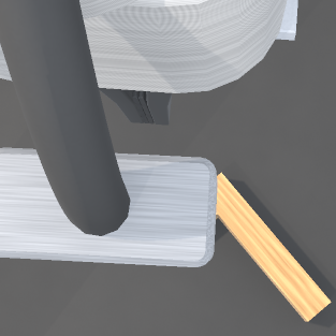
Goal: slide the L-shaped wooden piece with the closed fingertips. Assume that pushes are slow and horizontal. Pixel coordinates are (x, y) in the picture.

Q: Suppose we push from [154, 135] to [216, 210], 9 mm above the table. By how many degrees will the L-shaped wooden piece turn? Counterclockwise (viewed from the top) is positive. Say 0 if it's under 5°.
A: 0
